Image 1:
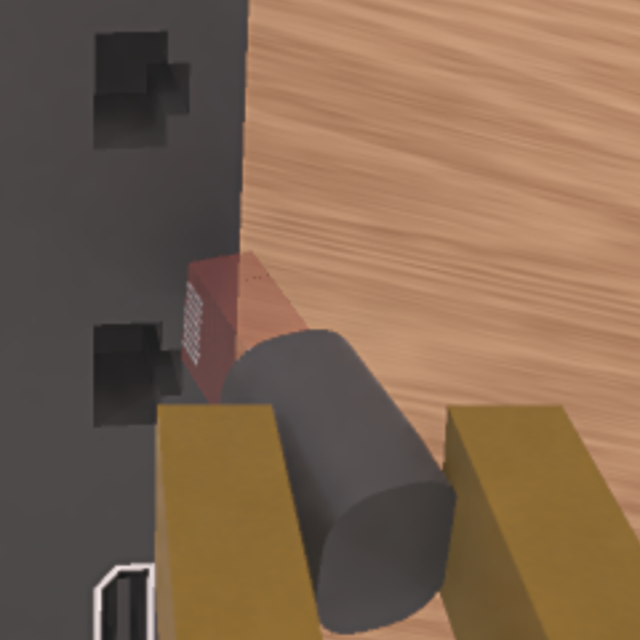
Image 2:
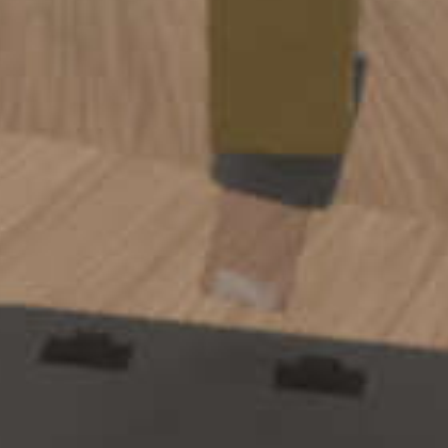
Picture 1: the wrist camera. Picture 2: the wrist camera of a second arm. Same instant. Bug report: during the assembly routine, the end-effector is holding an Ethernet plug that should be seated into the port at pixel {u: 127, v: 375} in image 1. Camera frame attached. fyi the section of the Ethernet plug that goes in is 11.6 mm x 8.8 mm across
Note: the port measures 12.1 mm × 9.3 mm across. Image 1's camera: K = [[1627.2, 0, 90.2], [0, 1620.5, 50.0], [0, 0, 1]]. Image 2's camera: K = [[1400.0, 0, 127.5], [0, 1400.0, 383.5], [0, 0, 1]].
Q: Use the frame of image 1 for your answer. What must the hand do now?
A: Tilt the Ethernet plug's back end 11 deg left and 13 deg toward the camera, pivoting on its tip. Move the Ethernet plug 10 mm left and 9 mm away from the camera. Then push it straight in.
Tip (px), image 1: (215, 303)
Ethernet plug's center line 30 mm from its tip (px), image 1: (360, 518)
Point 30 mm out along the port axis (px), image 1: (168, 557)
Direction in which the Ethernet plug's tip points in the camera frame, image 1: [-0.33, -0.46, 0.82]
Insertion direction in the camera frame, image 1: [-0.10, -0.34, 0.94]
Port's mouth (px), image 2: (319, 378)
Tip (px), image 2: (242, 297)
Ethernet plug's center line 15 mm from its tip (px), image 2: (269, 191)
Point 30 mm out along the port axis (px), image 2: (343, 170)
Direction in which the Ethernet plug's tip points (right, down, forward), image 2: [-0.22, 0.92, 0.34]
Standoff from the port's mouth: 7 mm
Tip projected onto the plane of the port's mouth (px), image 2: (239, 340)
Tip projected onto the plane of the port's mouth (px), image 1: (204, 271)
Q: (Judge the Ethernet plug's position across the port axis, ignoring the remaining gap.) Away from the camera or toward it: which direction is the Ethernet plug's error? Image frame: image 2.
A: Away from the camera.
